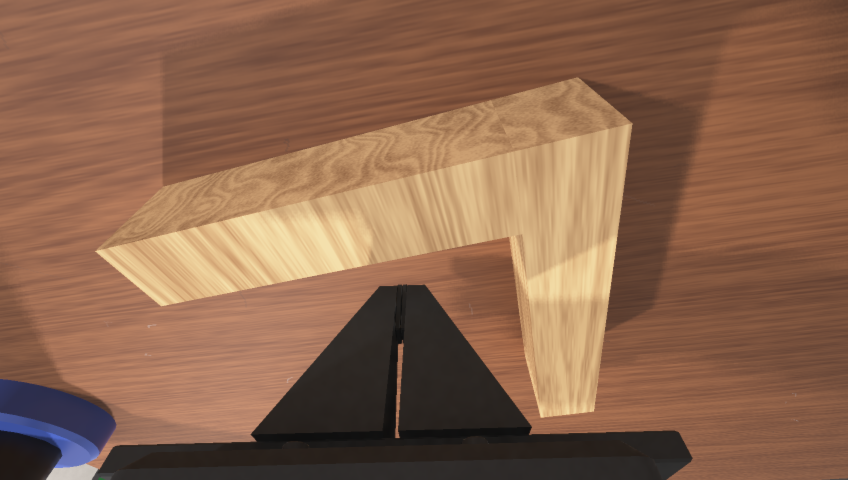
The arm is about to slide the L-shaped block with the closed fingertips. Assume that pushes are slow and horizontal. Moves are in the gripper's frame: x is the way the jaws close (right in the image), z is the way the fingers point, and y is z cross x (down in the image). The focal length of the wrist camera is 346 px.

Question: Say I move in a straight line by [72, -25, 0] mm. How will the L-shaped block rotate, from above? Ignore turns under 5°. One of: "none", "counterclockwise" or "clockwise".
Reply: none

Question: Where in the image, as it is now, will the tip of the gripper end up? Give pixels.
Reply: [639, 227]

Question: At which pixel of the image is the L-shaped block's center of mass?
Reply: [463, 259]

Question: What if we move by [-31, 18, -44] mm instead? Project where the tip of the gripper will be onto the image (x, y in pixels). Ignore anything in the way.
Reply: [295, 454]

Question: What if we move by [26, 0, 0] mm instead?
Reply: [477, 289]

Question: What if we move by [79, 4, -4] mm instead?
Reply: [635, 299]

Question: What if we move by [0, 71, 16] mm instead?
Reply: [415, 359]

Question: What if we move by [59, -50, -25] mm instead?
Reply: [681, 209]
